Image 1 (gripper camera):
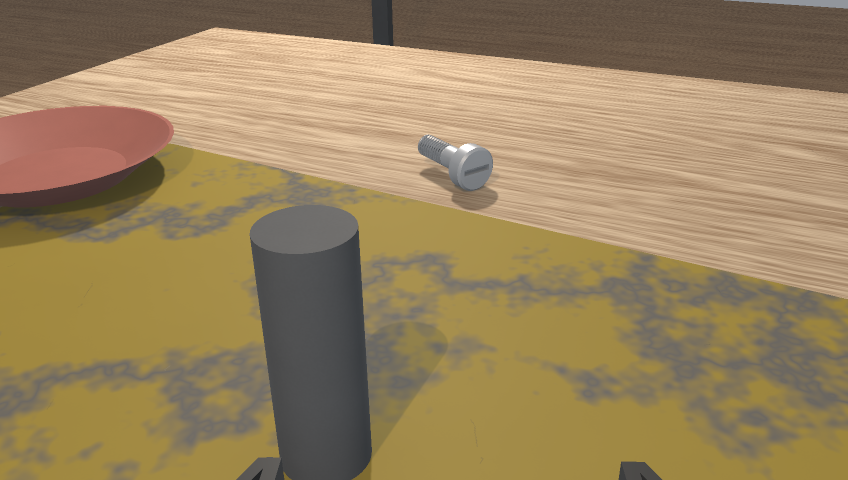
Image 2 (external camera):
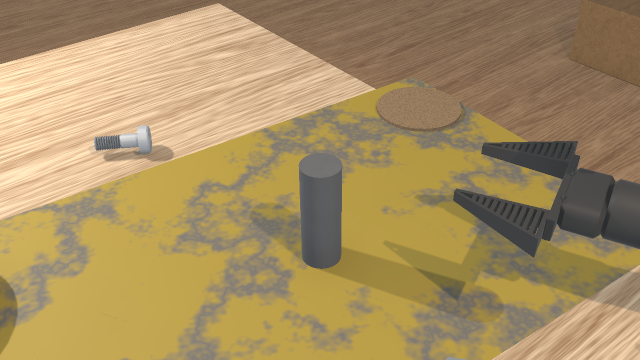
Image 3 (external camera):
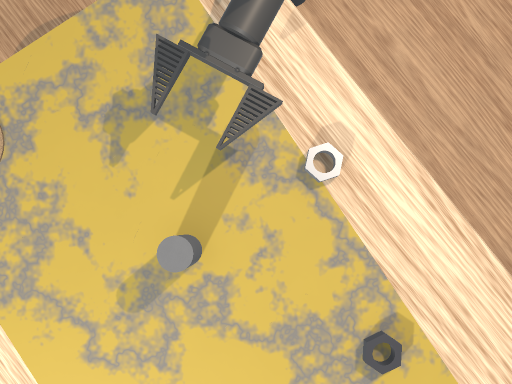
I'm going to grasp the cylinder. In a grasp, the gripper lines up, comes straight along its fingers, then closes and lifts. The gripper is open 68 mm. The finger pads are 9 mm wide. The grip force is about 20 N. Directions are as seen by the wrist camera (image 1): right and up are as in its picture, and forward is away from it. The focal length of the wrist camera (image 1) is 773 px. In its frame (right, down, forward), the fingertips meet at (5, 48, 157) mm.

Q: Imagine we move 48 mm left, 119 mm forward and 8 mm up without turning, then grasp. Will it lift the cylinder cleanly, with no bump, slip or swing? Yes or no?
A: Yes

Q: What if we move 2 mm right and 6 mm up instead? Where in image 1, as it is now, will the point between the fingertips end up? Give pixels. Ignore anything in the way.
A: (459, 445)

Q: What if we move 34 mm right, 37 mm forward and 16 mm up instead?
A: (581, 366)

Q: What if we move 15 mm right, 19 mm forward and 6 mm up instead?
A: (514, 423)
